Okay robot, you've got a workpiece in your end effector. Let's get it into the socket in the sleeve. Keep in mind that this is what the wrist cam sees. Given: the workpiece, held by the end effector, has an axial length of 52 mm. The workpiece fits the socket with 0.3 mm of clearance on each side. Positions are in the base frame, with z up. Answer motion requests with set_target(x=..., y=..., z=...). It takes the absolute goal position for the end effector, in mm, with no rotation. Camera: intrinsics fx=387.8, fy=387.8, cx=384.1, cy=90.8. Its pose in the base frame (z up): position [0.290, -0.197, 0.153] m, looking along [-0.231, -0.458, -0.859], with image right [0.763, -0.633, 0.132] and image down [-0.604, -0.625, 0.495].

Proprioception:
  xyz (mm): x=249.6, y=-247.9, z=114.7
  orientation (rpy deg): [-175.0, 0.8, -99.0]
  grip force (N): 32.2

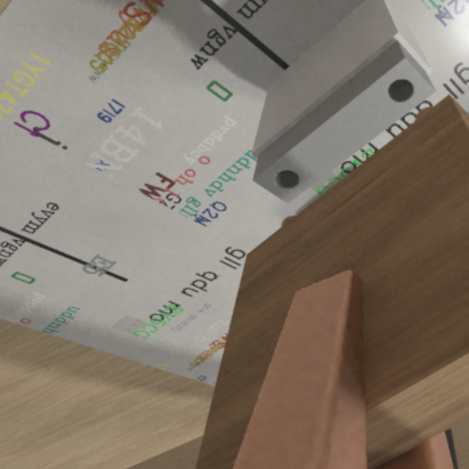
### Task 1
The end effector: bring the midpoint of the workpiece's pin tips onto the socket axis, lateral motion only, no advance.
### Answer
set_target(x=244.6, y=-248.2, z=114.7)
